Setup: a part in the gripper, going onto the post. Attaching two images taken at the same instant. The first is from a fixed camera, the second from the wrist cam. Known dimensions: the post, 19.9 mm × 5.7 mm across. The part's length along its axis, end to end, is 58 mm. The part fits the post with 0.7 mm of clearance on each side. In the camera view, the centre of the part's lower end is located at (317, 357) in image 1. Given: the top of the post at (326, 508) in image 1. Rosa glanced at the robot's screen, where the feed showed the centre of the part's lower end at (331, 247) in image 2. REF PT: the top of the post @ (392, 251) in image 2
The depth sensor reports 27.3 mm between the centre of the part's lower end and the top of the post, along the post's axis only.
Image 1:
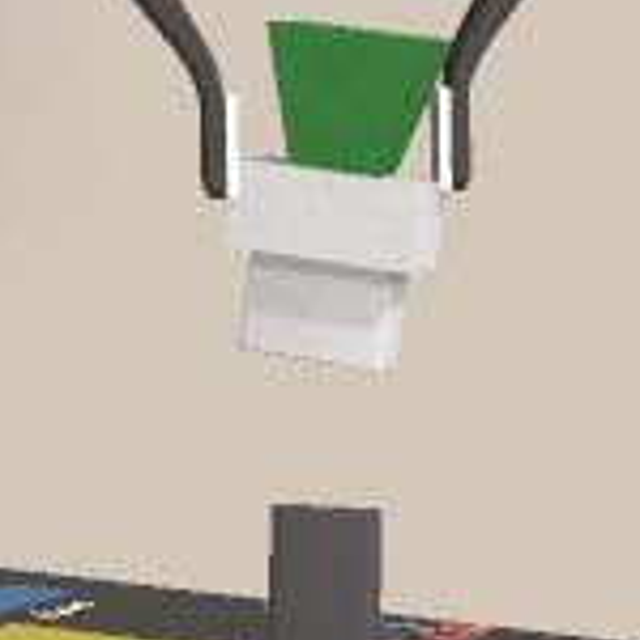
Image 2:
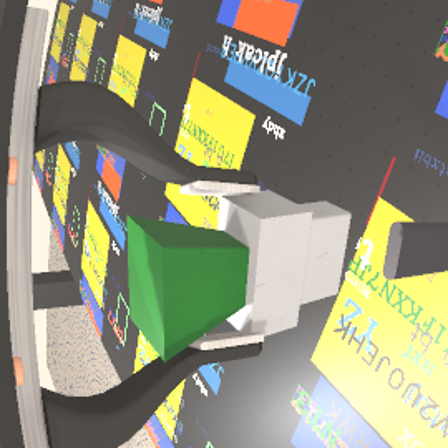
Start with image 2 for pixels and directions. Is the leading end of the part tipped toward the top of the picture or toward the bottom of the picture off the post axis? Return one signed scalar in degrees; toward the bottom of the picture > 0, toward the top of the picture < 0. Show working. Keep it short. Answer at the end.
Leading end at (331, 247)
50 mm back along its center line: (176, 280)
If it were straight, that would be at (177, 258)
The difference has a component of 22.1 px toward the bottom of the picture
At about 4.27 px/mm, that's 22.1 / 4.27 = 5.2 mm
Its tail end leans asin(5.2 / 50) = 6° that way, so its leading end points toward the top of the picture
Answer: -6
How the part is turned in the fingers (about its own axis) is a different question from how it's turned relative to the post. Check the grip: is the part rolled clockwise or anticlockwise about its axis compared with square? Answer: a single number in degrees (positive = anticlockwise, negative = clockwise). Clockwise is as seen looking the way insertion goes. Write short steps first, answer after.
Across its leading end, its midline runs from (325, 286) to (338, 206)
Square in the fingers, that would run from (337, 290) to (325, 204)
So it's rolled about 24° clockwise
Answer: -24
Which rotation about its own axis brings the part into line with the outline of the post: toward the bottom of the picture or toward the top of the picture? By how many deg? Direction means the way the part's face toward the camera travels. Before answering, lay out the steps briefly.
Across its leading end, its midline runs from (325, 286) to (338, 206)
Matched to the post, that would run from (328, 288) to (334, 205)
So it's rolled about 7° toward the bottom of the picture
Answer: Up, 7 deg
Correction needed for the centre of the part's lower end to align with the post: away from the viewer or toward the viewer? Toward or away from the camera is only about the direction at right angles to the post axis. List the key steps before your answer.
Image 2: leading end at (331, 247), post at (392, 251)
Image 1: leading end at (317, 357), post at (326, 508)
Let g be the gap along the axis, d the offset away from image 2's camera, and s the offset downward in image 2
s ≈ -2.5 mm
In image 2 it looks 17.9 mm out along the axis: 0.62 g + 0.78 d + 0.01 s = 17.9
In image 1 it looks 26.7 mm out along the axis: 0.99 g - 0.15 d + 0.02 s = 26.7
Solving: g = 27.2 mm, d = 1.3 mm
Answer: Toward
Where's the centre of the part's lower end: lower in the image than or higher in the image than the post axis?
Higher
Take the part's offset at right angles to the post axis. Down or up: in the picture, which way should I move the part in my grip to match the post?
down
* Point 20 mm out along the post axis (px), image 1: (329, 397)
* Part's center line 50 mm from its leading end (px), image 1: (355, 77)
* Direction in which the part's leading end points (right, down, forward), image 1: [-0.12, 0.98, 0.13]
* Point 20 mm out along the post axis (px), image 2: (351, 254)
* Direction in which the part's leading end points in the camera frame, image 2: [0.75, -0.18, 0.63]
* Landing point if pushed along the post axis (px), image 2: (389, 244)
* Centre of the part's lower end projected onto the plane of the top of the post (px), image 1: (313, 509)
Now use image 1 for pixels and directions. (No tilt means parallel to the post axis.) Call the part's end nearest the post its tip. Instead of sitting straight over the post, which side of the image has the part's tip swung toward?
Left
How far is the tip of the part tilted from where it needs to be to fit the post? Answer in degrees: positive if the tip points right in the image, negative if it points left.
-6°
